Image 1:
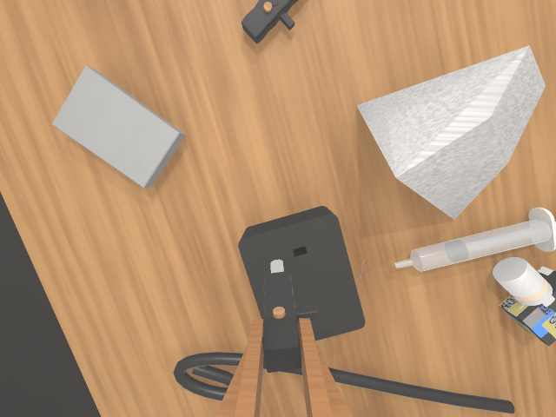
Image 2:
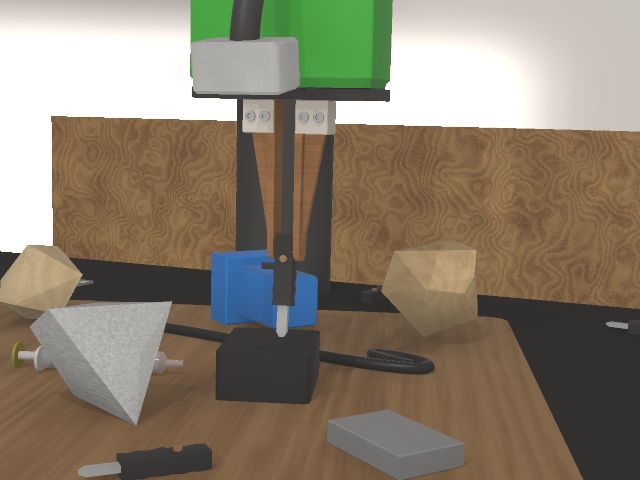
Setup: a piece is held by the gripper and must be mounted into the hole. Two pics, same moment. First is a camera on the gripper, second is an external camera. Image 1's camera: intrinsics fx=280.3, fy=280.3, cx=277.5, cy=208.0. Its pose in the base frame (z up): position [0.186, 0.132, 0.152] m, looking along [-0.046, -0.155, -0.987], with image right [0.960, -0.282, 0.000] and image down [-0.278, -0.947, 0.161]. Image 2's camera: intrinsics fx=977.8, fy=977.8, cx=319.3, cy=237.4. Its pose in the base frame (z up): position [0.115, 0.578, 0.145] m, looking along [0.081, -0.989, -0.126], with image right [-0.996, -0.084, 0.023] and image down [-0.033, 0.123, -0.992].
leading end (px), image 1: (276, 261)
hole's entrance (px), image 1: (299, 251)
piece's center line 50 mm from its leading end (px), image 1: (282, 350)
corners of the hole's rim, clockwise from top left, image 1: (292, 249), (305, 246), (307, 253), (294, 256)
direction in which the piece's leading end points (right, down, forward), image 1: [-0.03, -0.33, 0.94]
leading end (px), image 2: (281, 336)
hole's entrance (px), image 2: (260, 347)
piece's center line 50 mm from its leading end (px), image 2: (286, 239)
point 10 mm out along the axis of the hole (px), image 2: (260, 329)
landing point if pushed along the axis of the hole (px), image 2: (281, 349)
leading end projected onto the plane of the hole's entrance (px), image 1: (276, 256)
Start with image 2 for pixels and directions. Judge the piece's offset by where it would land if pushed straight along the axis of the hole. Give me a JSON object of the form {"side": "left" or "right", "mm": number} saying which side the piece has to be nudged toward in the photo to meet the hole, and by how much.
{"side": "left", "mm": 10.8}
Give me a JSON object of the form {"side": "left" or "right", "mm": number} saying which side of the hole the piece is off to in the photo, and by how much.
{"side": "right", "mm": 10.8}
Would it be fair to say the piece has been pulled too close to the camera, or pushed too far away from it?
pulled
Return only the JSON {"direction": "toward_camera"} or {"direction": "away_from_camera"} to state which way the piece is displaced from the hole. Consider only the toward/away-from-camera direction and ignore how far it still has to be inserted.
{"direction": "toward_camera"}
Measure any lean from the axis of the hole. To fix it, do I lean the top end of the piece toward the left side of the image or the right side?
Left side
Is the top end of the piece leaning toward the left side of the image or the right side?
Right side
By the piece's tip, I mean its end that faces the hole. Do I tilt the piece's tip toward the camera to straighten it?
No.
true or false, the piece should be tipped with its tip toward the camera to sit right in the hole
false
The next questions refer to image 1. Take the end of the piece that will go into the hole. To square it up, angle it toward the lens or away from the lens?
Away from the lens
